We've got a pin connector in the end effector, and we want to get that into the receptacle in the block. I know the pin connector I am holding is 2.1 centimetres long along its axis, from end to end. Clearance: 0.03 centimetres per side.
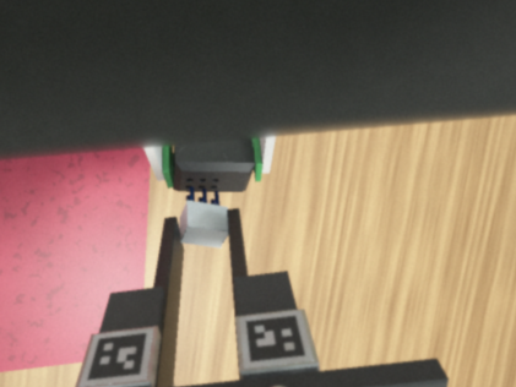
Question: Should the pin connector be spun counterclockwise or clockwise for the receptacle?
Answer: Counterclockwise

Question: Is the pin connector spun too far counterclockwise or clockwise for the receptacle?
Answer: Clockwise

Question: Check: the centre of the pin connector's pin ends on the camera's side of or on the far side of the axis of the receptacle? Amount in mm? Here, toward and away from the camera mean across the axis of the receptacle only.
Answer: far side, 3.4 mm

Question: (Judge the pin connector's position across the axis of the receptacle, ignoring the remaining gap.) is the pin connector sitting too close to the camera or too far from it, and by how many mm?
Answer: too far from the camera, 3.4 mm

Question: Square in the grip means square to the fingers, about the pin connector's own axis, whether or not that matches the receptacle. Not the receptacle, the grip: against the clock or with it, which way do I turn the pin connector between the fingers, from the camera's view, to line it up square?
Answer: against

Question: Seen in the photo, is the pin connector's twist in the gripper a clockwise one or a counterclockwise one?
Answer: It's a clockwise twist.

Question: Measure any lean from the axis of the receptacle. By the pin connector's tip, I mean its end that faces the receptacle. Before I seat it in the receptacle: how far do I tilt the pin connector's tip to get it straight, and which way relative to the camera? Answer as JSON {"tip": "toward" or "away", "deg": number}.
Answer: {"tip": "toward", "deg": 10}

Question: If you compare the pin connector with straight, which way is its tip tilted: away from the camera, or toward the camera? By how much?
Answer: Away from the camera, 10 degrees

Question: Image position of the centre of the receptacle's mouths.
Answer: (202, 184)

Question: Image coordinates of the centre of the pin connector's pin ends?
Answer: (202, 194)

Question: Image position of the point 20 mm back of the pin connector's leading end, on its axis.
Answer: (204, 235)

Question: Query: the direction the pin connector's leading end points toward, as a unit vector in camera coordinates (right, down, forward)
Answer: [-0.06, -0.76, 0.64]

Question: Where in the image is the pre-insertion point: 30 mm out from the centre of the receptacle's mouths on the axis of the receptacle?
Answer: (206, 254)

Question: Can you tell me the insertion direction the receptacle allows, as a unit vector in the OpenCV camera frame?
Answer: [-0.07, -0.87, 0.49]

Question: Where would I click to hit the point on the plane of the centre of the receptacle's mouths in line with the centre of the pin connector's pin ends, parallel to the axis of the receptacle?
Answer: (201, 188)

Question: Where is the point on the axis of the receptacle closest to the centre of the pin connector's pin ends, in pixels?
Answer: (202, 189)
